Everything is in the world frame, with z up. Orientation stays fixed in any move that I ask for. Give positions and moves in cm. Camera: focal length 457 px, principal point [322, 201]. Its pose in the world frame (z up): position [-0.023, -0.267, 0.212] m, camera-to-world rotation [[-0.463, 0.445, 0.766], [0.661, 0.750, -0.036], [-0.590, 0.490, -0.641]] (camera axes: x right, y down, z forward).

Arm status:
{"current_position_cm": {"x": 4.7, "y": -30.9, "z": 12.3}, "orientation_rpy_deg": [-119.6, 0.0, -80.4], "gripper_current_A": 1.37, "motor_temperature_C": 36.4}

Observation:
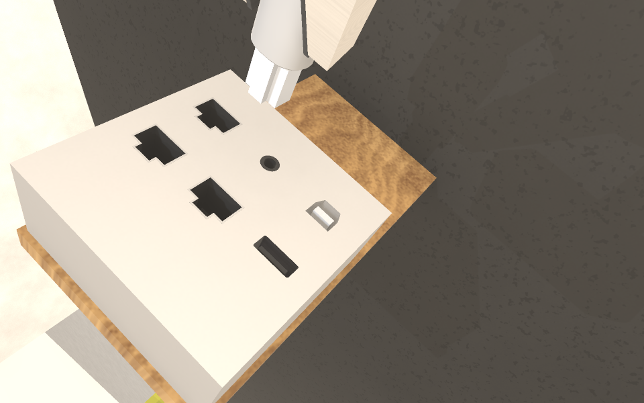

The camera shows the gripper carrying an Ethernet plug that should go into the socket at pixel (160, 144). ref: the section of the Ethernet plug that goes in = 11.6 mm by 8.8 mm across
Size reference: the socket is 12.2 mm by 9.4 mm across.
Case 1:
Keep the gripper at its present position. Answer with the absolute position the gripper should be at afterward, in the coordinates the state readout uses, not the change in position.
{"x": 4.7, "y": -30.9, "z": 12.3}

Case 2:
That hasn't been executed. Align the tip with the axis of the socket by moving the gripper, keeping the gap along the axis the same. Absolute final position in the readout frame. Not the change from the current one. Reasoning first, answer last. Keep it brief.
Now at {"x": 4.7, "y": -30.9, "z": 12.3}
Move by {"x": 0.2, "y": -0.9, "z": 2.8}
x: 4.7 + 0.2 = 4.9
y: -30.9 - 0.9 = -31.8
z: 12.3 + 2.8 = 15.1
So: {"x": 4.9, "y": -31.8, "z": 15.1}
